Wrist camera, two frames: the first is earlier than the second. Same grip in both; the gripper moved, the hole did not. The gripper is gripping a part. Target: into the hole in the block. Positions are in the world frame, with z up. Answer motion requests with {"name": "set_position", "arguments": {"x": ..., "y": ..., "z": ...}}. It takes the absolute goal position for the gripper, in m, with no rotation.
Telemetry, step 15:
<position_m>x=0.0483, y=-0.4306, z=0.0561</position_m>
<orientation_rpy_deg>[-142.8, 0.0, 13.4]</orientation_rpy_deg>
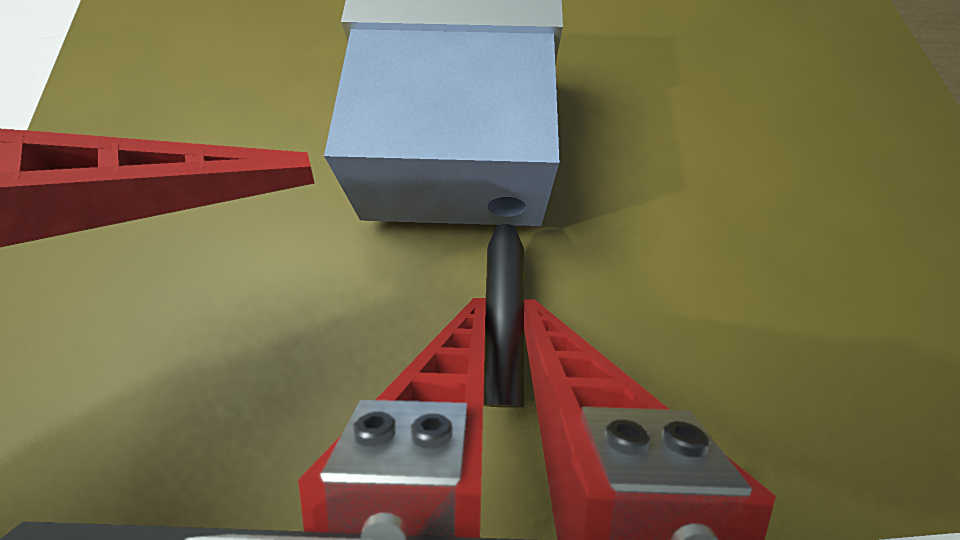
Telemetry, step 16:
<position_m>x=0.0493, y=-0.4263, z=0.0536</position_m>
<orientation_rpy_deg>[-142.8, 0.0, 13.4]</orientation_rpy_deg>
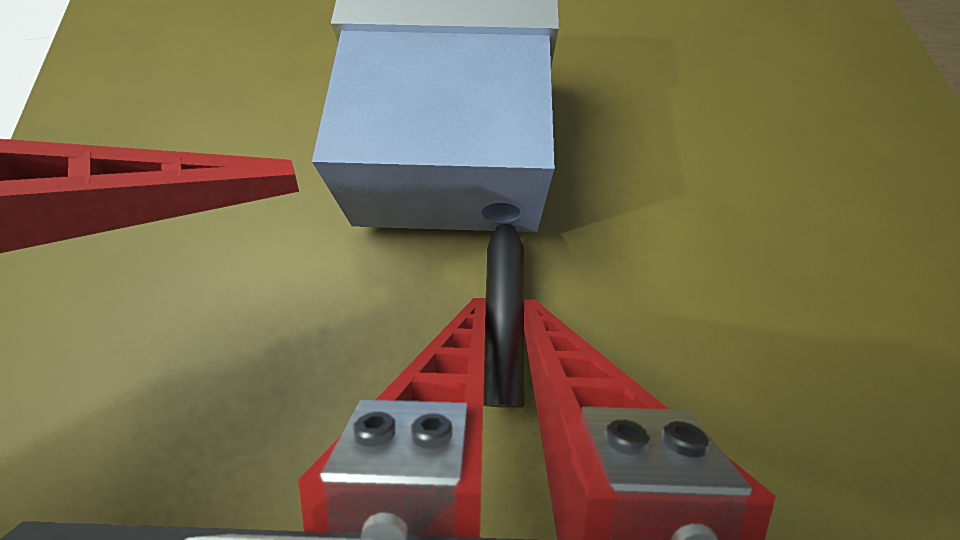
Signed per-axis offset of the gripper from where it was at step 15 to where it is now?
x=0.0010, y=0.0043, z=-0.0025
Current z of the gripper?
0.0536 m
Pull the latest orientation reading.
[-142.8, 0.0, 13.4]
